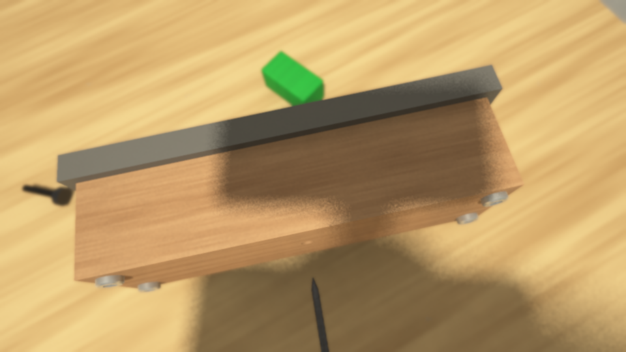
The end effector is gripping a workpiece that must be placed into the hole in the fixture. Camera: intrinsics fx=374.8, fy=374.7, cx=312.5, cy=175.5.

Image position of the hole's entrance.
[307, 242]
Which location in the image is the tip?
[312, 277]
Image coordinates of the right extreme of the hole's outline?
[314, 241]
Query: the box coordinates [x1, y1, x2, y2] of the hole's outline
[301, 240, 314, 244]
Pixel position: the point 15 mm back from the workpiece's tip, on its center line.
[322, 337]
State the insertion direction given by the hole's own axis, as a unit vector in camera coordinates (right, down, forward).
[-0.20, -0.92, 0.35]
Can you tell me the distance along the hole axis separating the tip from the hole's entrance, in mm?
9.3 mm
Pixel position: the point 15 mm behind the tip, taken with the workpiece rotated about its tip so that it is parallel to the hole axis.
[324, 337]
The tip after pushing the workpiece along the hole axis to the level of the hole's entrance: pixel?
[306, 243]
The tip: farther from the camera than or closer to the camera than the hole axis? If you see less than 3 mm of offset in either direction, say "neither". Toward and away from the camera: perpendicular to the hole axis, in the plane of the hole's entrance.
neither
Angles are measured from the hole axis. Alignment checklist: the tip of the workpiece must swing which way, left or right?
left
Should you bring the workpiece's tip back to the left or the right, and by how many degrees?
The left, 2°
